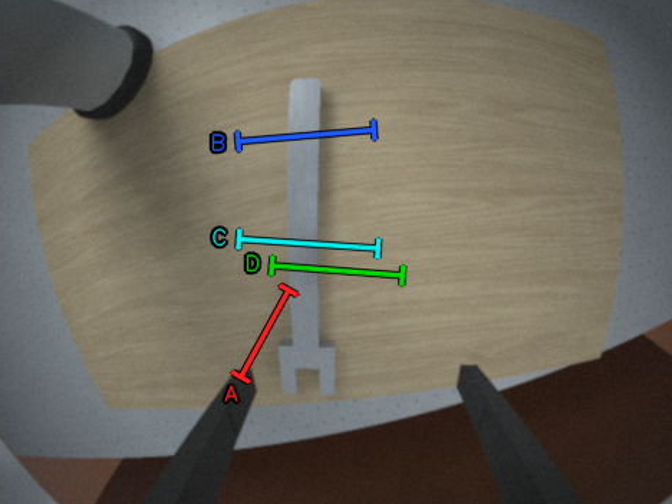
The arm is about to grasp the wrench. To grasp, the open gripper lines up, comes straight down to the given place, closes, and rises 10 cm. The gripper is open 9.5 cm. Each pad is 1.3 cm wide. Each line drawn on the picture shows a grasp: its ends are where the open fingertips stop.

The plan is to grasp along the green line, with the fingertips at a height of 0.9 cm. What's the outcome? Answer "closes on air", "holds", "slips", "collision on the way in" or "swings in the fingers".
holds
